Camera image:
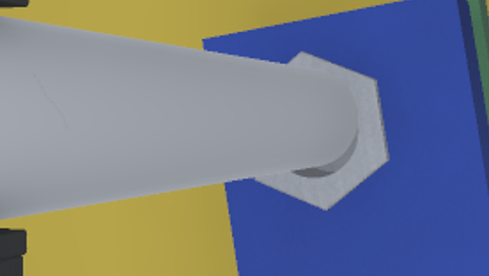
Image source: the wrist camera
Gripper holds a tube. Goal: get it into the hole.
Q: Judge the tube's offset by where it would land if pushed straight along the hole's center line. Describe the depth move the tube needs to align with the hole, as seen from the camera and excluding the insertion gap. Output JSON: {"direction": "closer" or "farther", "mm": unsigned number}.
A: {"direction": "farther", "mm": 2.4}
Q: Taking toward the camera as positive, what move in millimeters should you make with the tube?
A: -2.4 mm
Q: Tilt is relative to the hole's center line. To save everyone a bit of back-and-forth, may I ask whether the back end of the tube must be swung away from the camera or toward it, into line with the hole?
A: Toward
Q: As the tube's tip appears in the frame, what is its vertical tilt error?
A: Tip tilted down
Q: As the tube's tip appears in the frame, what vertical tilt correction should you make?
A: Tip tilted up
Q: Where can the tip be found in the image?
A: (311, 118)
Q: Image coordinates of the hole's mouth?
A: (312, 130)
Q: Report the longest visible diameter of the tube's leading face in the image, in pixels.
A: 97 px
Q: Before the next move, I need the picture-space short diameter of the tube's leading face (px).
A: 91 px
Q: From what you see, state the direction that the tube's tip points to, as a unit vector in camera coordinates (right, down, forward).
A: [0.26, 0.02, 0.96]
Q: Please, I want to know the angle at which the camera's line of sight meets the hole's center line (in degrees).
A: 18°
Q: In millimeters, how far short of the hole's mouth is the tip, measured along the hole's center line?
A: 7.5 mm
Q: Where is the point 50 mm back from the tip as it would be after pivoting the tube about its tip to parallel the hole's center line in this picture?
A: (199, 128)
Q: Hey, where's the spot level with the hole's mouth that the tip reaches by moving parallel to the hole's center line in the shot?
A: (322, 117)
